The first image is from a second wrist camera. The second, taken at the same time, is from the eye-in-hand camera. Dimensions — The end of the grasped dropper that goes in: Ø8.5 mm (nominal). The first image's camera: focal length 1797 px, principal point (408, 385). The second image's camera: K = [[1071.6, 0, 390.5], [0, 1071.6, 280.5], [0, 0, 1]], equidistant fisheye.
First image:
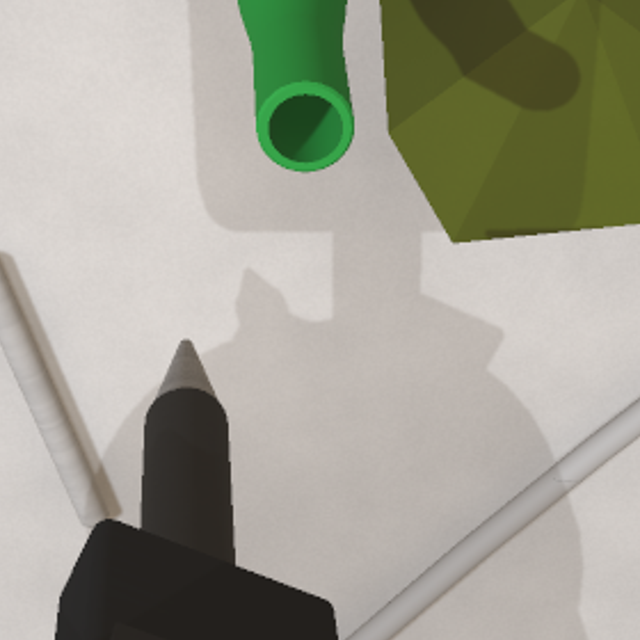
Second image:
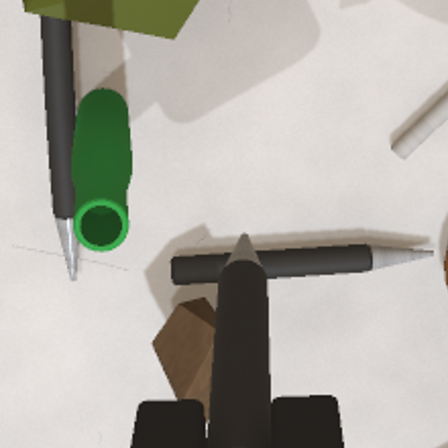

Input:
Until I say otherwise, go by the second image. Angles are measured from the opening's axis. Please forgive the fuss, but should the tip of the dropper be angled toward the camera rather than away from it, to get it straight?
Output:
No
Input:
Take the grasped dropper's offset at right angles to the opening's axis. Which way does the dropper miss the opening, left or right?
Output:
right
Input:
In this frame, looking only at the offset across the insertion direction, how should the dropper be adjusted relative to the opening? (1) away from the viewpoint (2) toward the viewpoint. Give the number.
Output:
2
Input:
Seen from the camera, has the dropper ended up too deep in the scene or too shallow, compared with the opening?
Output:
Too deep
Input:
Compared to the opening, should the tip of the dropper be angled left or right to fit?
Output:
Left.
